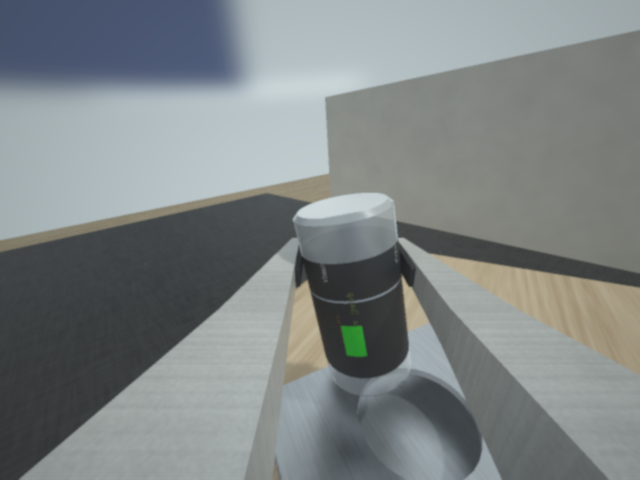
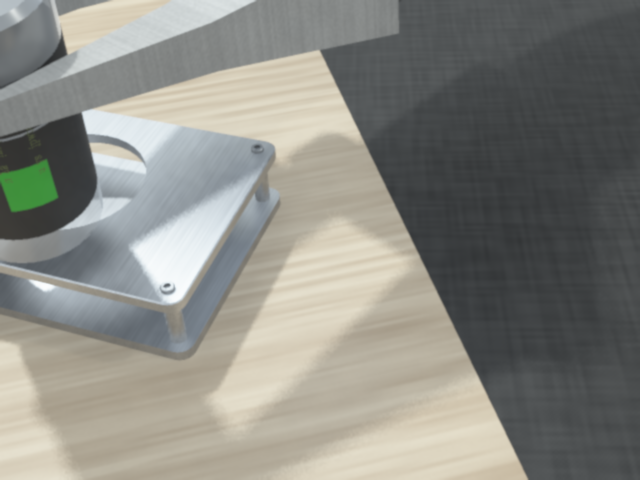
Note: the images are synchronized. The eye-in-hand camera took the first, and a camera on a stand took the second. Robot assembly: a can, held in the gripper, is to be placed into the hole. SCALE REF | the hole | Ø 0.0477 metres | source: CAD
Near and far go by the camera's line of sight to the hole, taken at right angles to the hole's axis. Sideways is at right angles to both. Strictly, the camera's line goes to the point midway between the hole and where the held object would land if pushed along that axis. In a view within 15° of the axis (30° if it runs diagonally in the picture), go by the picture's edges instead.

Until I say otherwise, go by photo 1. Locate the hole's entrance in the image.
[415, 415]
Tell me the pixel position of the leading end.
[368, 363]
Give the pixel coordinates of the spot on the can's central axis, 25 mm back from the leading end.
[361, 319]
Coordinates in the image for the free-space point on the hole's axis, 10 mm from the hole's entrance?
[417, 398]
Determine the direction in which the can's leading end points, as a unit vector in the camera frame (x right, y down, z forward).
[0.19, 0.93, 0.32]
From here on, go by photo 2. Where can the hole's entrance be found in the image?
[70, 179]
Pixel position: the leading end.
[36, 215]
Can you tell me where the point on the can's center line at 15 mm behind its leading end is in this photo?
[24, 179]
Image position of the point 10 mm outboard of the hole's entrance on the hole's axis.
[63, 153]
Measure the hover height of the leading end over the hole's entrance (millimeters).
7.7
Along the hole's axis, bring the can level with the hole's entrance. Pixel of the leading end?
[43, 235]
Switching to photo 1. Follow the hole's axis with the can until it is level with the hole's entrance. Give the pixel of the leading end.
[368, 375]
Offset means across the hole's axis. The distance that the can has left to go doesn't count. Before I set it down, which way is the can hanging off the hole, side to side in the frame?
Left
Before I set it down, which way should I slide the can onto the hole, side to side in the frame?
Right
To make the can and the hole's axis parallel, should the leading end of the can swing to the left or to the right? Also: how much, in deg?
8° left
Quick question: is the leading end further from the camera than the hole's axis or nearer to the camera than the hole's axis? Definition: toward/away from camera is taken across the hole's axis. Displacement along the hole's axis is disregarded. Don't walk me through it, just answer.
Further
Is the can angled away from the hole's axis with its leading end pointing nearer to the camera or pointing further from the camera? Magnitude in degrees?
1° nearer
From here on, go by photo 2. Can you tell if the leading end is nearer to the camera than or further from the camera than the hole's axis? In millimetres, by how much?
22.8 mm nearer
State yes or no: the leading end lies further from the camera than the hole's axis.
No
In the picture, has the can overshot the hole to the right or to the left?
It has overshot to the left.
